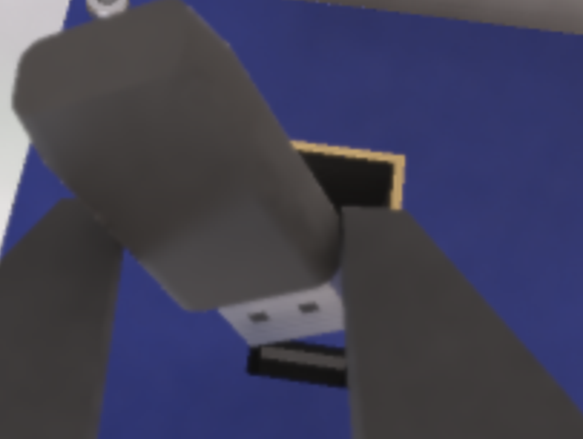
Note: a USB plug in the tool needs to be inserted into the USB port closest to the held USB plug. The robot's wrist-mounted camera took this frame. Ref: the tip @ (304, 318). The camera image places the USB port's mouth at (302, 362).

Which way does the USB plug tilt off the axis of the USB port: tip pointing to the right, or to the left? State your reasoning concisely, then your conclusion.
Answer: Tip at (304, 318)
30 mm back along its center line: (175, 155)
If it were straight, that would be at (335, 161)
The difference has a component of 160.0 px to the left
At about 12.2 px/mm, that's 160.0 / 12.2 = 13.1 mm
Its rear end leans asin(13.1 / 30) = 26° that way, so its tip points to the right
Answer: Right

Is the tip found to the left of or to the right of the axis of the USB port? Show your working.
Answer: Tip at (304, 318), USB port at (302, 362)
Gap along the axis ≈ 10.7 mm
Pushed straight in, it lands at (296, 358)
Its miss has a component of 7.1 px to the left
Scale that way ≈ 8.91 px/mm
Offset = 7.1 / 8.91 = 0.8 mm
Answer: Left

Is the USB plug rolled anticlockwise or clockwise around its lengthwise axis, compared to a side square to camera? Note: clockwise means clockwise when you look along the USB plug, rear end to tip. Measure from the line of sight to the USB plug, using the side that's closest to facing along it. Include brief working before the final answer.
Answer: Across its tip, its midline runs from (251, 328) to (359, 308)
Square to the camera, that would run from (258, 354) to (349, 283)
So it's rolled about 32° clockwise
Answer: Clockwise

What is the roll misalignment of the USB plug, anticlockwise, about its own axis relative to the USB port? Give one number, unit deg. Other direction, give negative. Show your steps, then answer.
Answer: Across its tip, its midline runs from (251, 328) to (359, 308)
Matched to the USB port, that would run from (251, 322) to (358, 315)
So it's rolled about 8° anticlockwise
Answer: 8
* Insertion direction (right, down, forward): [0.00, 0.47, 0.88]
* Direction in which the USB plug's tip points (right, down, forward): [0.43, 0.49, 0.76]
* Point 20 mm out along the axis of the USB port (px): (319, 282)
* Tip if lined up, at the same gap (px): (311, 322)
